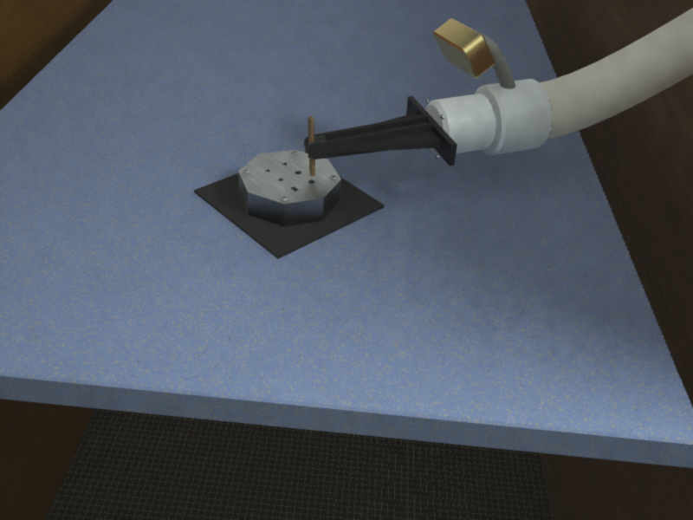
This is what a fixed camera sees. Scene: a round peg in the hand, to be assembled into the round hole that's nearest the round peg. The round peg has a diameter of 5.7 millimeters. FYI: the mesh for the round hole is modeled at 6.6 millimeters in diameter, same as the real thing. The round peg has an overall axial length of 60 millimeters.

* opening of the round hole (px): [311, 181]
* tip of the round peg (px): [312, 175]
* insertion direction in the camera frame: [-0.06, 0.78, 0.62]
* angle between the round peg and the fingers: 90°
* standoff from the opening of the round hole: 4.2 mm
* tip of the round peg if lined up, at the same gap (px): [311, 178]
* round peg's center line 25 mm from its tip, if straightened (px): [313, 152]
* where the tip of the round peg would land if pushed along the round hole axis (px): [312, 179]
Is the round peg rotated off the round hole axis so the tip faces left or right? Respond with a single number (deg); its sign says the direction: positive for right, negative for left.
4
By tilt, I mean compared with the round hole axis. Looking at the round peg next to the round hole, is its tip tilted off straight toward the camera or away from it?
Its tip is tilted off toward the camera.
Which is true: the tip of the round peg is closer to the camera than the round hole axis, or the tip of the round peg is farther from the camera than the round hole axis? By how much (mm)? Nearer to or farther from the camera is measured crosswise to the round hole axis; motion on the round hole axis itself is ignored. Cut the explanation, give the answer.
4.6 mm farther
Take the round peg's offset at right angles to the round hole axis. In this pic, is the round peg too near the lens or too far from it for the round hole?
Too far
